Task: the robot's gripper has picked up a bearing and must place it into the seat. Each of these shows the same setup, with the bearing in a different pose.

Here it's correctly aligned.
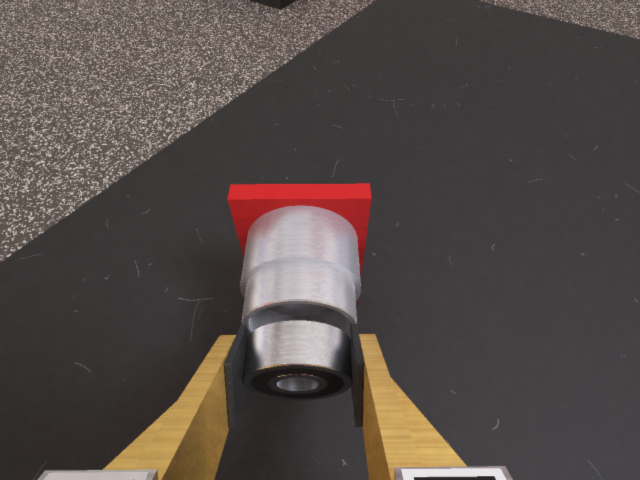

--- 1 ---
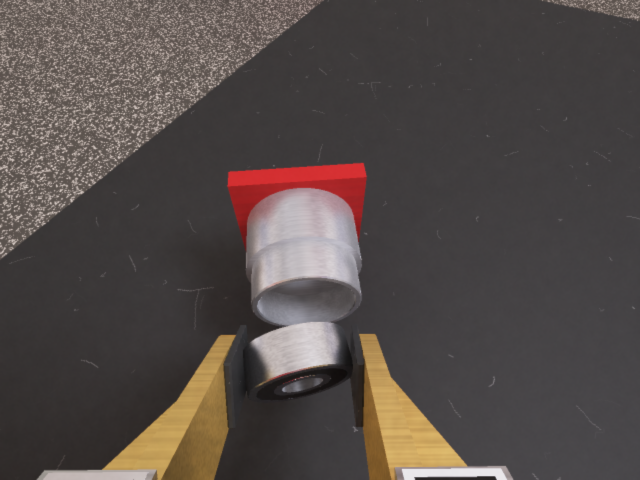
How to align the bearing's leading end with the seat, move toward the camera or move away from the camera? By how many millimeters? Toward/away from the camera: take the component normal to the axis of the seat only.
Away, 1.0 mm
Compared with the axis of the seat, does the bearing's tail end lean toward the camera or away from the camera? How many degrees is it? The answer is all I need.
Away, 3°
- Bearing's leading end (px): (294, 344)
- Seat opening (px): (307, 305)
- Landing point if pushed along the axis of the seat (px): (292, 305)
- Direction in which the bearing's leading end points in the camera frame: [-0.24, -0.80, 0.55]

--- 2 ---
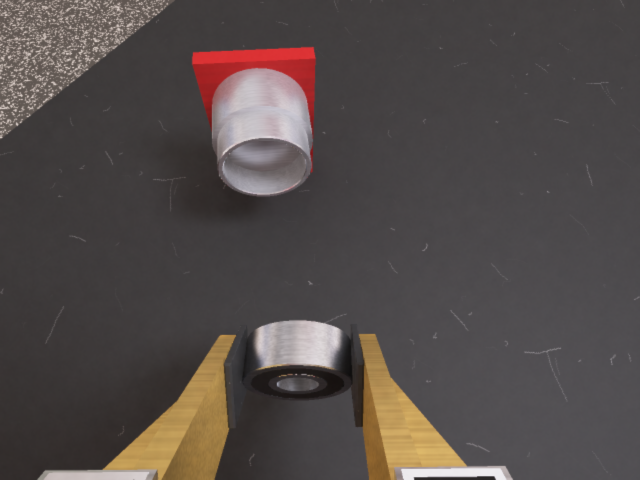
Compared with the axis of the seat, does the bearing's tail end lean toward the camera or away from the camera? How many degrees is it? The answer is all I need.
Toward, 9°
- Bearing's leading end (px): (299, 343)
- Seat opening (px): (265, 170)
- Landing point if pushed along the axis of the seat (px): (281, 168)
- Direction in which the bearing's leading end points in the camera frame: [-0.01, -0.78, 0.63]

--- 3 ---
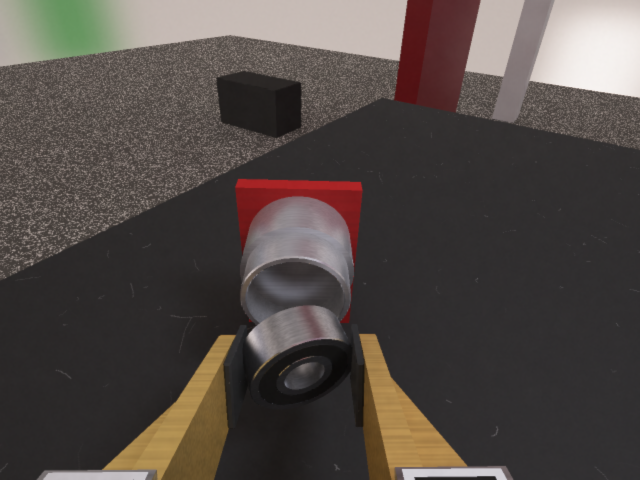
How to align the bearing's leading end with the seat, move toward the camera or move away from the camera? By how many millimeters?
Toward, 5.4 mm
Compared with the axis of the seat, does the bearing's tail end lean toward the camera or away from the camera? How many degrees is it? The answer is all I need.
Away, 2°
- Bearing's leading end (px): (292, 342)
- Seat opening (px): (295, 300)
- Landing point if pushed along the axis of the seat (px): (294, 312)
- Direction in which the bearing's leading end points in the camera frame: [-0.35, -0.58, 0.74]

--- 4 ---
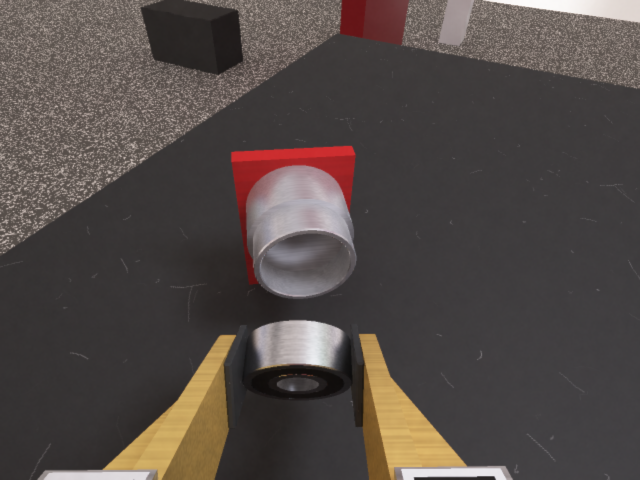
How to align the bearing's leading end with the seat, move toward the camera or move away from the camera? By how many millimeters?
Toward, 3.4 mm
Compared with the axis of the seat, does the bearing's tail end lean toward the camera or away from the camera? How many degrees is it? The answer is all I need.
Away, 8°
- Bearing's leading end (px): (299, 343)
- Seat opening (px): (306, 267)
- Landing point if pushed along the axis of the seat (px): (290, 276)
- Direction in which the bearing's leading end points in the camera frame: [-0.01, -0.78, 0.63]

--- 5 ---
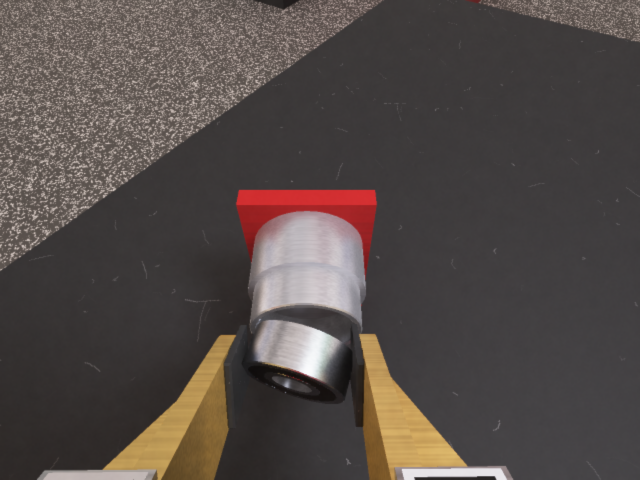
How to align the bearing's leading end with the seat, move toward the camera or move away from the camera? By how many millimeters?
Away, 3.6 mm
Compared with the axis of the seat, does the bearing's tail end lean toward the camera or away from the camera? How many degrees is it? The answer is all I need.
Away, 5°
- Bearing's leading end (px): (304, 344)
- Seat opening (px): (306, 331)
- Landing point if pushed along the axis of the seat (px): (305, 326)
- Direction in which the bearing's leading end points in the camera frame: [0.28, -0.79, 0.55]

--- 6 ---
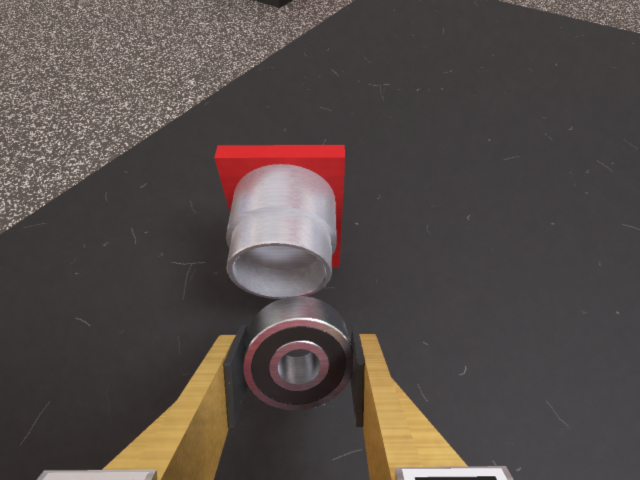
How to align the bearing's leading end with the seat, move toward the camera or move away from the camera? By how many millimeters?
Toward, 0.3 mm
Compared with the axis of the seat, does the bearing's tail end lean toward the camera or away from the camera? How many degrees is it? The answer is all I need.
Toward, 32°
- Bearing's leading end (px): (297, 341)
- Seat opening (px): (279, 274)
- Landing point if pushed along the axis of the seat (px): (299, 275)
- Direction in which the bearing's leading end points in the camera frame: [-0.11, -0.34, 0.93]

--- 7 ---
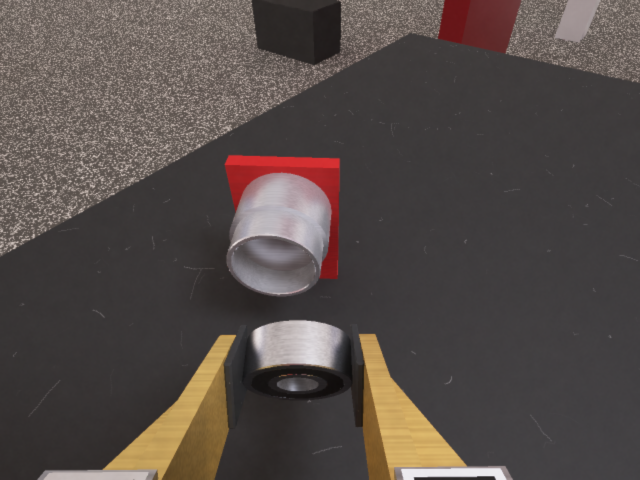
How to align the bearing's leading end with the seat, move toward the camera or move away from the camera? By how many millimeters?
Away, 8.4 mm
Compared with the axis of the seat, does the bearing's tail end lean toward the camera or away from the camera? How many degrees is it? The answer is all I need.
Away, 6°
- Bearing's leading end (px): (299, 343)
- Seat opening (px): (273, 268)
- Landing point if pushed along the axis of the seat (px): (310, 259)
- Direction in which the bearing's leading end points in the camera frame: [-0.01, -0.78, 0.63]
